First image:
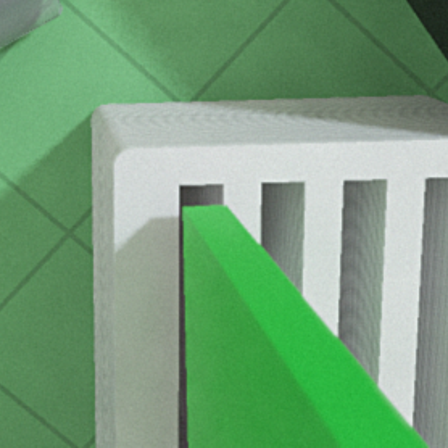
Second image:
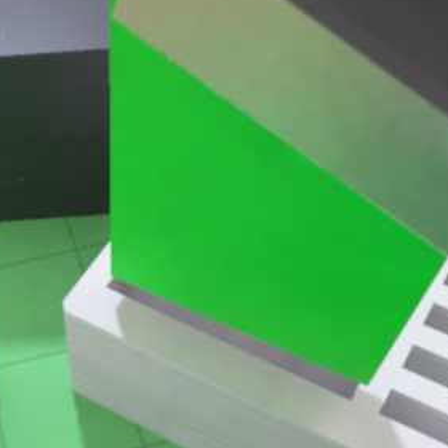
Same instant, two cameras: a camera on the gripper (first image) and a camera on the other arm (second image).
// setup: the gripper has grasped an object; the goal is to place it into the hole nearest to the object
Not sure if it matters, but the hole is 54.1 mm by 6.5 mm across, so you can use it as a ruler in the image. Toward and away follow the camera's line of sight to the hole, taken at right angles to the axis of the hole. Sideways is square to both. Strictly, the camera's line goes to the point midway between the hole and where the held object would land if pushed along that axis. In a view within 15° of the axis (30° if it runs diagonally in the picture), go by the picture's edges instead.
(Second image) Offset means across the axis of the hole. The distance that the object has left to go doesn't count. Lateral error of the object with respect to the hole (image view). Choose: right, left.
Right

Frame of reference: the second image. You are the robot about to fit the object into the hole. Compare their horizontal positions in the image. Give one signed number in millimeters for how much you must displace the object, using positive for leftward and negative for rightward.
+1 mm
